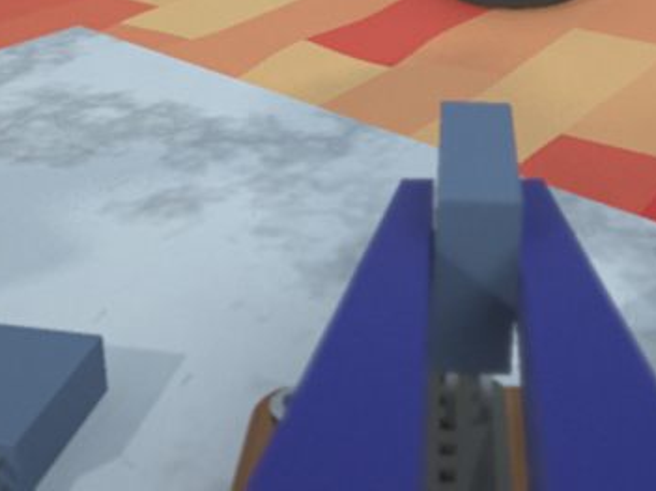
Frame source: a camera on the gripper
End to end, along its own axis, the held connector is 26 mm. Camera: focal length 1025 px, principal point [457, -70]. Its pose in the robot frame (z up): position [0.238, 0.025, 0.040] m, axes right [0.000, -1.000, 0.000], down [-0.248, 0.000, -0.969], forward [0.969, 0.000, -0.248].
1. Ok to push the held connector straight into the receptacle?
Not yet. Tilt the held connector's top 3° to the left, pivoting on its leading end. Move the held connector 3.6 mm to the left and 4.8 mm toward the viewer. Then push it straight in.
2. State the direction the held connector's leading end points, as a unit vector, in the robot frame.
[0.00, 0.05, -1.00]
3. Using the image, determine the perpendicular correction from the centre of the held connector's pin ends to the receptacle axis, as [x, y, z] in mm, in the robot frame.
[-4.8, 3.6, 0.0]
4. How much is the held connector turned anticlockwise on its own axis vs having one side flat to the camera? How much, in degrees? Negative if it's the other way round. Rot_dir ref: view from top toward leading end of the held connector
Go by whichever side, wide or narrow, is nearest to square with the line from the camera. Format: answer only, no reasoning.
+2
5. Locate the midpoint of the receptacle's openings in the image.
[432, 411]
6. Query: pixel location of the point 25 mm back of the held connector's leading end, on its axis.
[477, 151]
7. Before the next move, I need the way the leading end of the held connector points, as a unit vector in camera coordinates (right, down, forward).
[-0.05, 0.97, 0.25]
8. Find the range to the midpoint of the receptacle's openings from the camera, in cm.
11.9 cm
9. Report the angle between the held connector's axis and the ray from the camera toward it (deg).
53°
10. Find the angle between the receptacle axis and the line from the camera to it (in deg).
51°
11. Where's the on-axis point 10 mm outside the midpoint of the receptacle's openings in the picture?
[431, 328]
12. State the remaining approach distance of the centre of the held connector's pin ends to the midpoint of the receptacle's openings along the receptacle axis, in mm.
2.5 mm
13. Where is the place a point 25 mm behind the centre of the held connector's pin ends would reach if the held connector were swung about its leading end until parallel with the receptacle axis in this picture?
[466, 151]
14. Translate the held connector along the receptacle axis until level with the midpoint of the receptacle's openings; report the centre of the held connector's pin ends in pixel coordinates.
[465, 380]
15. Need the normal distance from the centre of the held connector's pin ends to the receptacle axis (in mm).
6.0 mm
